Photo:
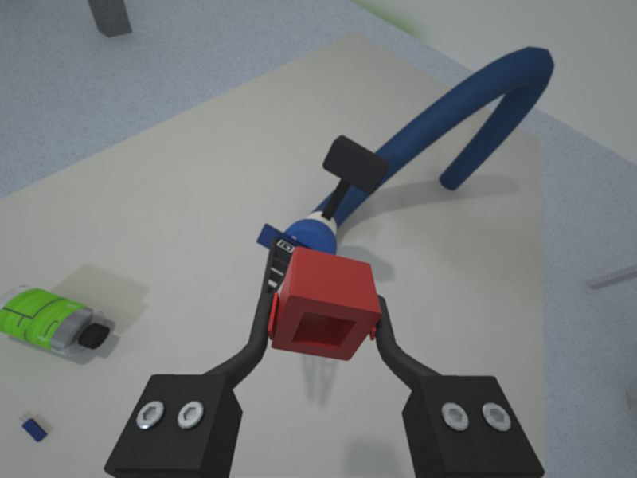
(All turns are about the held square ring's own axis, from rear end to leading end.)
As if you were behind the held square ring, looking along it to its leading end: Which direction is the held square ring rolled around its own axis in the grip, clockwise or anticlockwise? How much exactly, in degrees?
clockwise, 17 deg
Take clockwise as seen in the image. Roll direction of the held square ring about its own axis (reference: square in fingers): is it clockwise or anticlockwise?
clockwise
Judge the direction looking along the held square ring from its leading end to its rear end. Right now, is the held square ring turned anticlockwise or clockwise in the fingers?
anticlockwise
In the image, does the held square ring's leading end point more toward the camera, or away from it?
away
